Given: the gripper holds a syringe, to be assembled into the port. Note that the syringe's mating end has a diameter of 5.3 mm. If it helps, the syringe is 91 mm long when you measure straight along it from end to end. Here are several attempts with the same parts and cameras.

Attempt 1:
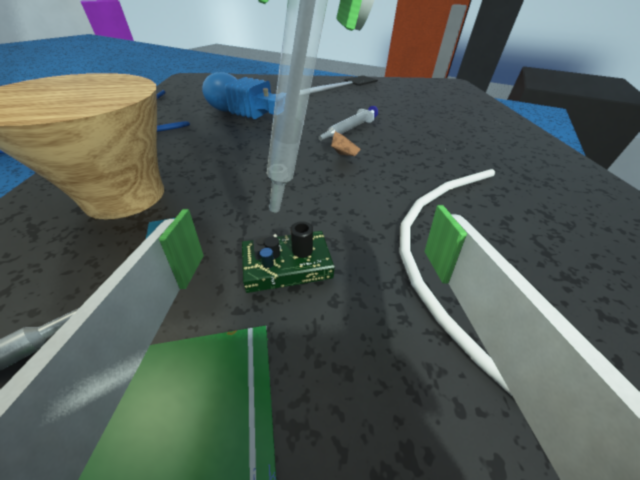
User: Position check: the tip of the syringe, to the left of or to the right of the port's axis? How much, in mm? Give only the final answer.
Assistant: Left, 11.4 mm
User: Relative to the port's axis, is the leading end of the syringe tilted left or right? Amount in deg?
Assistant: Left, 12.3 deg
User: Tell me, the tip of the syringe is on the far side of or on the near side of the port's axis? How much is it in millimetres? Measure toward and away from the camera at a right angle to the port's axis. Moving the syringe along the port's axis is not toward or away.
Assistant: Near side, 0.6 mm
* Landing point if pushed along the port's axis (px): (276, 230)

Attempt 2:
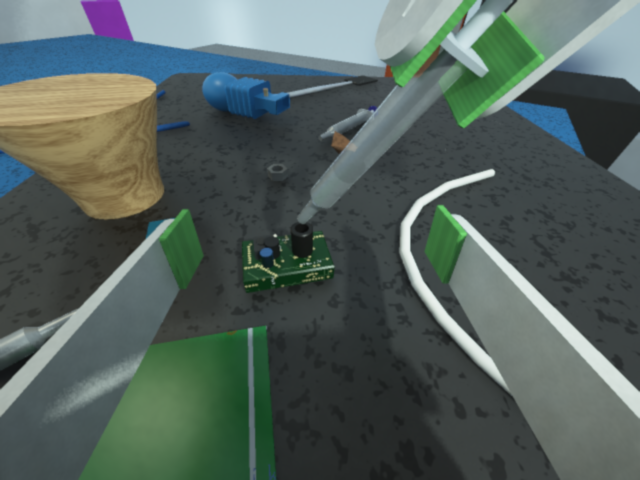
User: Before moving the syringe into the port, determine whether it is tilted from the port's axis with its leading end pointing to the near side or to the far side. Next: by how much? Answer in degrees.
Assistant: Far side, 15.9 deg
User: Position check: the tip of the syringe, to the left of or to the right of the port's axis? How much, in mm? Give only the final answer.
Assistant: 0.0 mm
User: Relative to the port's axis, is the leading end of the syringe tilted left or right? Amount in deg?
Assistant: Left, 28.2 deg
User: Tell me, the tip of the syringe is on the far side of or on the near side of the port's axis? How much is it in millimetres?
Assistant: Near side, 4.4 mm
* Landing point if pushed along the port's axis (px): (302, 234)

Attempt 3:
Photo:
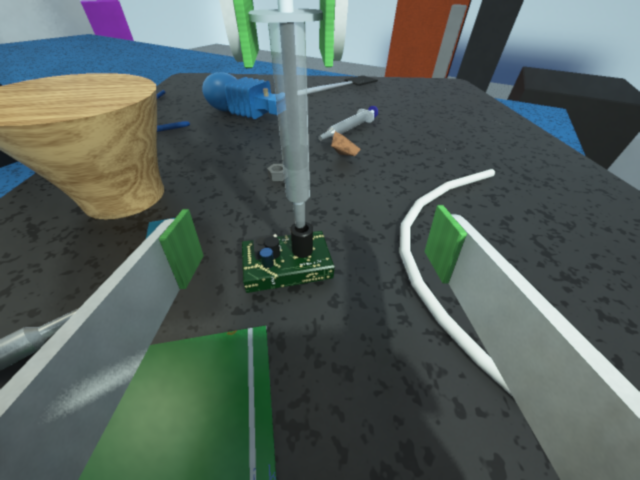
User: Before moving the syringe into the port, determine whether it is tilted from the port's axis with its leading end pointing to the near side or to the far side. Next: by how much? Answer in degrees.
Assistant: Far side, 1.8 deg
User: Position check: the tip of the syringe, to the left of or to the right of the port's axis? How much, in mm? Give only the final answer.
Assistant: Left, 0.8 mm
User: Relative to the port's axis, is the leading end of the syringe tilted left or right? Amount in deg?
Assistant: Right, 1.4 deg
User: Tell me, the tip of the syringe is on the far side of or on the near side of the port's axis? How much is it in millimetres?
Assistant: Far side, 2.2 mm
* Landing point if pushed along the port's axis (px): (299, 225)

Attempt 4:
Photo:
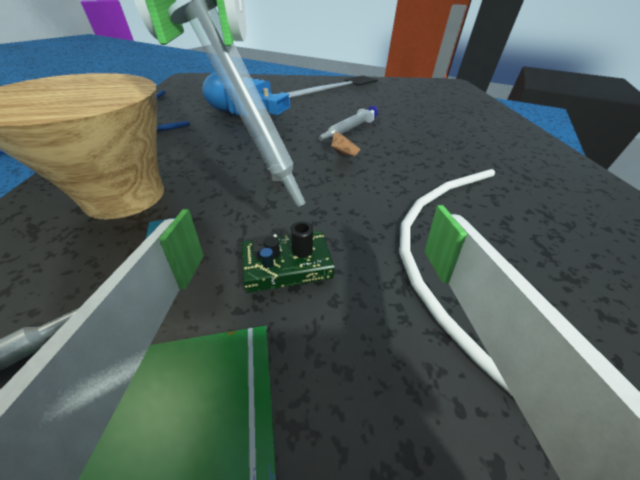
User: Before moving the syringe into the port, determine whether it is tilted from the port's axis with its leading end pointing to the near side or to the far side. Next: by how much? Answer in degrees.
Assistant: Near side, 21.0 deg
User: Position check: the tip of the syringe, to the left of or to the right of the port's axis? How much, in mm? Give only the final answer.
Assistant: Left, 0.1 mm
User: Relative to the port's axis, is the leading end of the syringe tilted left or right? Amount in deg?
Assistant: Right, 25.3 deg
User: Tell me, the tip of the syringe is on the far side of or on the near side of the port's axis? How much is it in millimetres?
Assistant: Far side, 2.1 mm
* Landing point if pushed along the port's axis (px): (301, 225)

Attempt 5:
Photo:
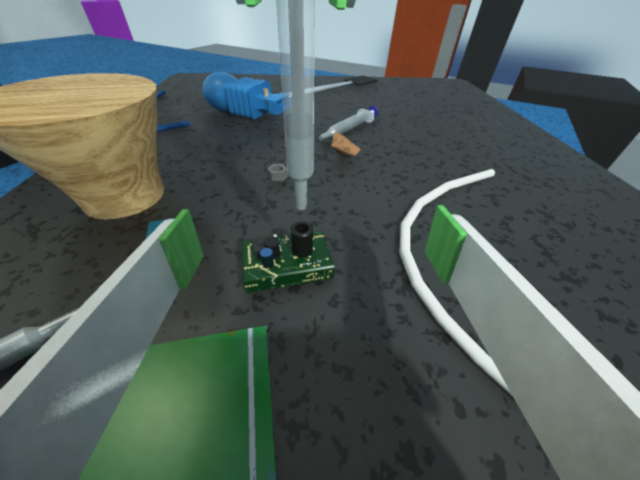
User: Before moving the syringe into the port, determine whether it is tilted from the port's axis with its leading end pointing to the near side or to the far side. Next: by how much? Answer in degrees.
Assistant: 0.0 deg
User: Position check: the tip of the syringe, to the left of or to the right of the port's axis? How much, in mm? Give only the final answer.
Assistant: 0.0 mm
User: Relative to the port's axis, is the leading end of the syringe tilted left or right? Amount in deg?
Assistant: 0.0 deg
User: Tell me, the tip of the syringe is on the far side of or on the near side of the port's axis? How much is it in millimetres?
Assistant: 0.0 mm
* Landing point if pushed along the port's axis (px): (301, 228)
